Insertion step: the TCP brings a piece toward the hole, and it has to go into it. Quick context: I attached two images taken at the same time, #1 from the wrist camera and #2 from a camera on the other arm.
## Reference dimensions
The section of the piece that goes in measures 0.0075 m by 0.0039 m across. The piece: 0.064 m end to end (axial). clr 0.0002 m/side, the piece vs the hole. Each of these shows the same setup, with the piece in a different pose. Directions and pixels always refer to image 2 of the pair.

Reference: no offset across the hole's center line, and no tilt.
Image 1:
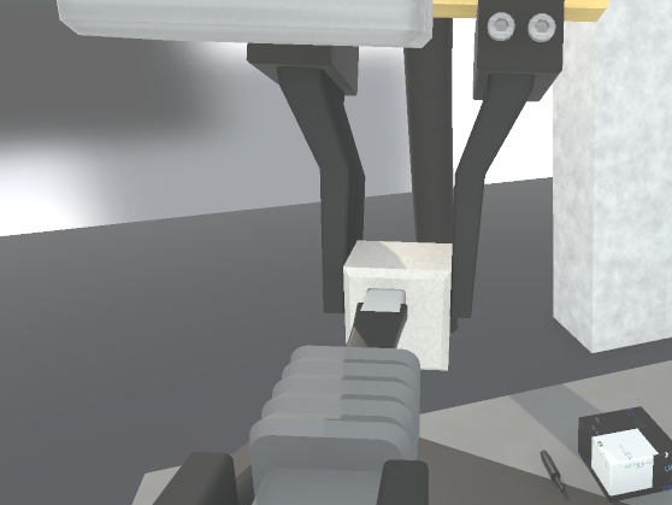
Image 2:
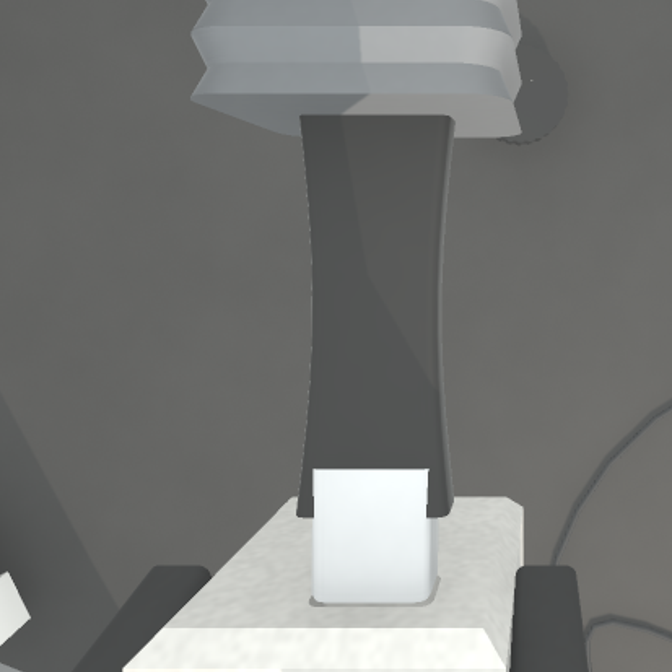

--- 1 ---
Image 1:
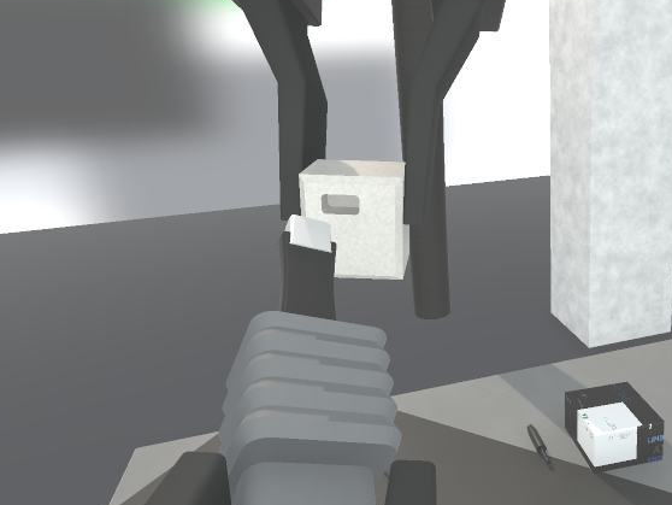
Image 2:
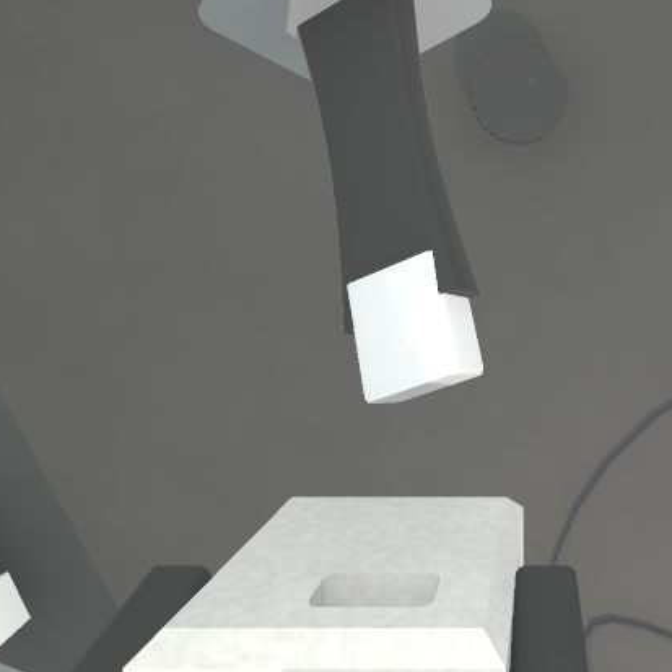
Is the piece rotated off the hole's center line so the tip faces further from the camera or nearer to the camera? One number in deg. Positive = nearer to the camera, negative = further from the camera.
+21
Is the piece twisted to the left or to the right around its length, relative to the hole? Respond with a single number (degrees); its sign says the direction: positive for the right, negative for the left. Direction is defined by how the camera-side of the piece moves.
-24

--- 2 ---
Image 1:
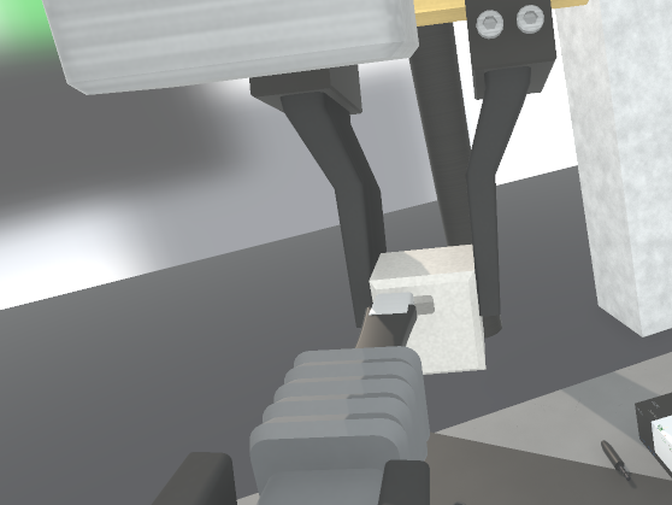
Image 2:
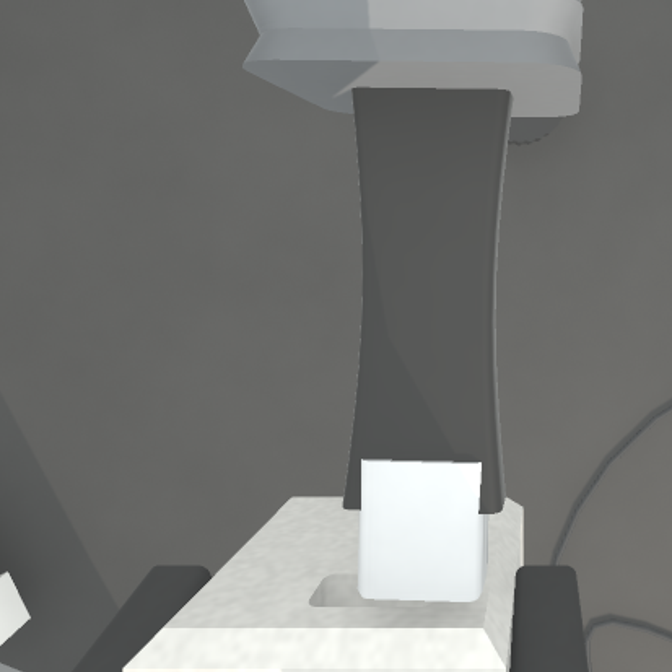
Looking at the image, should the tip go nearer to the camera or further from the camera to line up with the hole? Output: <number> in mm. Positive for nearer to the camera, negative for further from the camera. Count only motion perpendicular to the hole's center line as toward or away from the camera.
-3
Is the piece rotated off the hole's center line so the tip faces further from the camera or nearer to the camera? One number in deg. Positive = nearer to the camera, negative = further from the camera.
-1
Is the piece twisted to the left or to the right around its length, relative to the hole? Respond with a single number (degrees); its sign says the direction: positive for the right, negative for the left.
-2

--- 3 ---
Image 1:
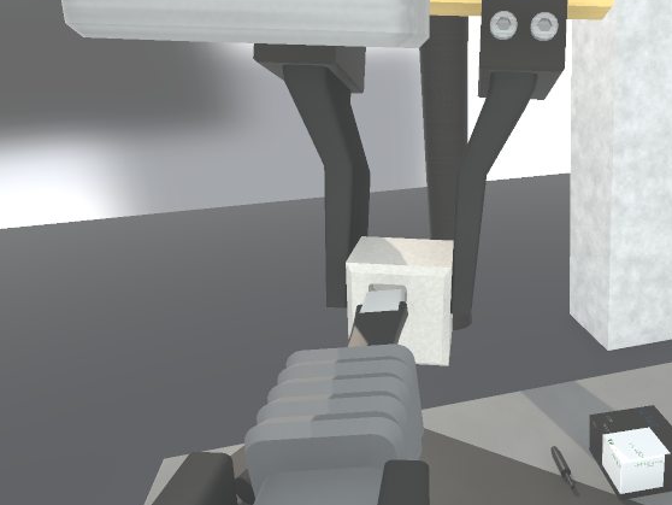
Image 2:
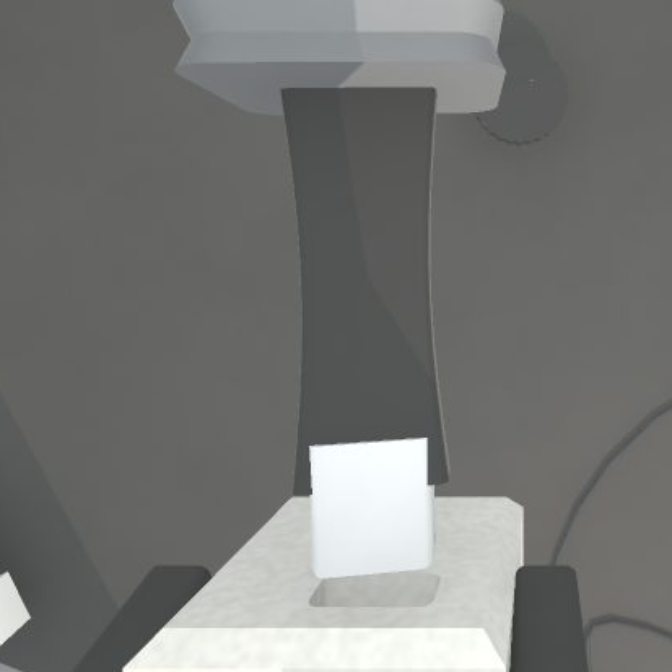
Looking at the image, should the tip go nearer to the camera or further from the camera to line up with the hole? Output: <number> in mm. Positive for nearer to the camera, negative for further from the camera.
0
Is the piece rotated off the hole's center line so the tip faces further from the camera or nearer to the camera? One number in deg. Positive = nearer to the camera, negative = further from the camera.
0
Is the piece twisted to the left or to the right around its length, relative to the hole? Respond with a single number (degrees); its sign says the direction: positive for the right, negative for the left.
+7

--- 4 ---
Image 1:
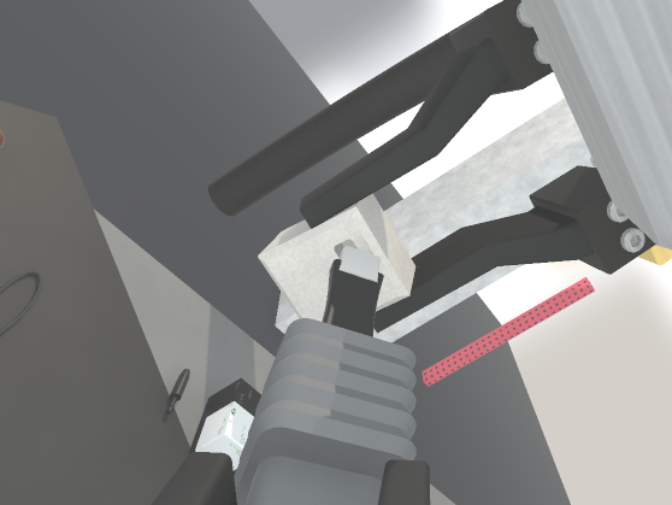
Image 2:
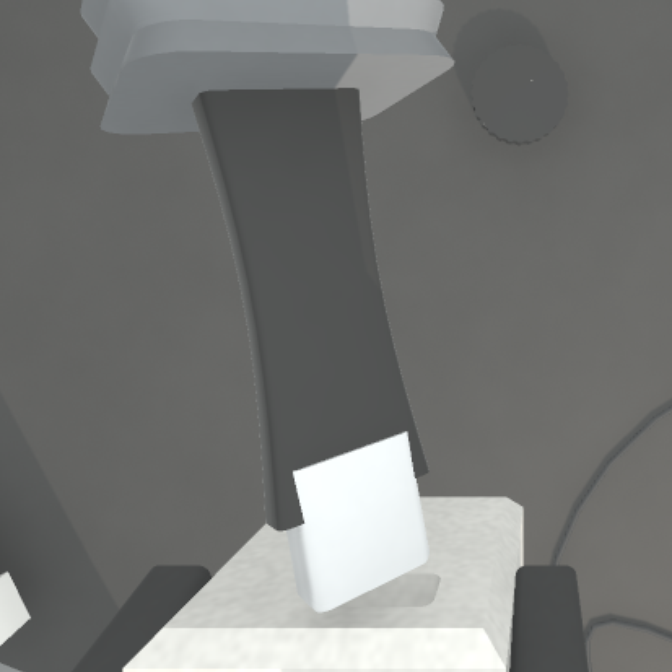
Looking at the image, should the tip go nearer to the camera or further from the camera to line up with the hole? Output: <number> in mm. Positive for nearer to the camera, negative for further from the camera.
-2
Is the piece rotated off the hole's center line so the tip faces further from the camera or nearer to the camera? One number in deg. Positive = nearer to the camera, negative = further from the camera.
+3
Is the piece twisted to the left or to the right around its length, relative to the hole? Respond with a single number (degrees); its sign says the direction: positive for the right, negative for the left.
+38

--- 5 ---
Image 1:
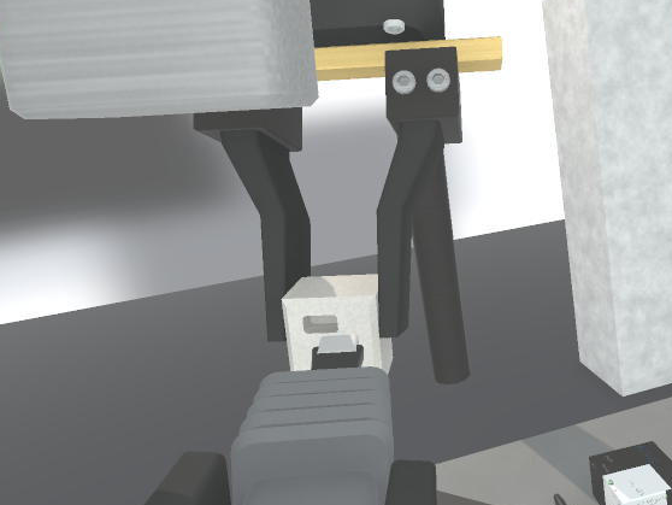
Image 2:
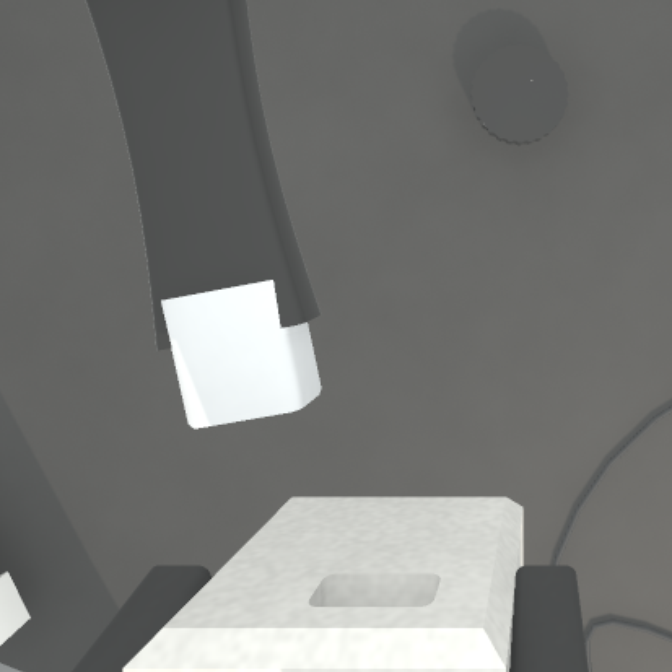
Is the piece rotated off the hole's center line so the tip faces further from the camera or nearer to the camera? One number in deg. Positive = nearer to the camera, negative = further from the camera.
-1
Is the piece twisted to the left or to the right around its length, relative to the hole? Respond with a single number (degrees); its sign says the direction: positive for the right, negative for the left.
-4
